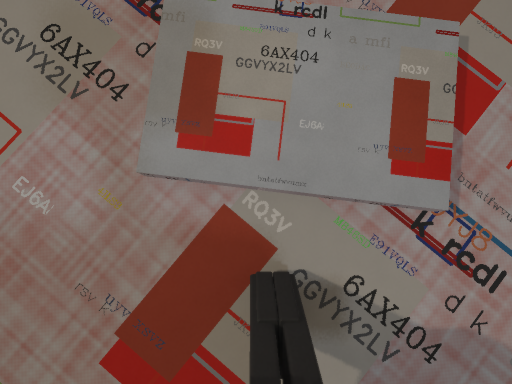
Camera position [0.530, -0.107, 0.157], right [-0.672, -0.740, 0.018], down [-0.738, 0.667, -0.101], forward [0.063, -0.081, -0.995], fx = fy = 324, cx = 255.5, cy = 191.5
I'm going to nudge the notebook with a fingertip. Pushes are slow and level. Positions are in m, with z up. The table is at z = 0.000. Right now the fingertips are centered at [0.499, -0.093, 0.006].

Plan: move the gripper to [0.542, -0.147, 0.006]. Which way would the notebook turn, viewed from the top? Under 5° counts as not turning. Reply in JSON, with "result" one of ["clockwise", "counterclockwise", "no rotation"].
{"result": "no rotation"}

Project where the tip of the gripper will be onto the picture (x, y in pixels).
[294, 149]

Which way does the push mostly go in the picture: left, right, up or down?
up

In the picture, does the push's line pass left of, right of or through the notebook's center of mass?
Through it

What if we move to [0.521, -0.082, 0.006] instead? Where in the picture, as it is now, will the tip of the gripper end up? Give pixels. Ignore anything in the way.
[223, 275]
